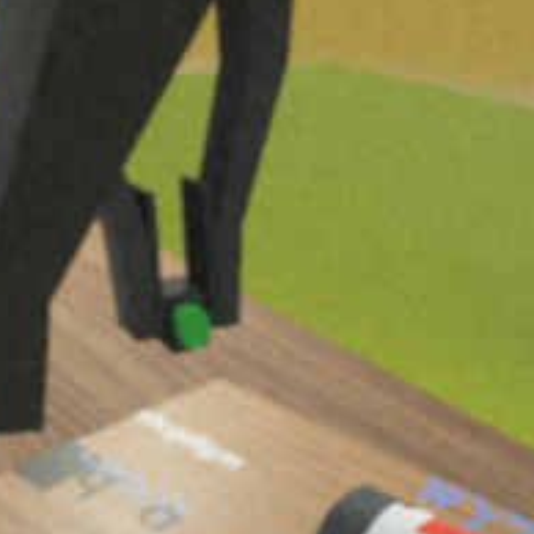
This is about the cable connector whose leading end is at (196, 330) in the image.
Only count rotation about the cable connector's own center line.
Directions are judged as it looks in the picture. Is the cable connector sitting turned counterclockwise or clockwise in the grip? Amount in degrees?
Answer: 6° counterclockwise
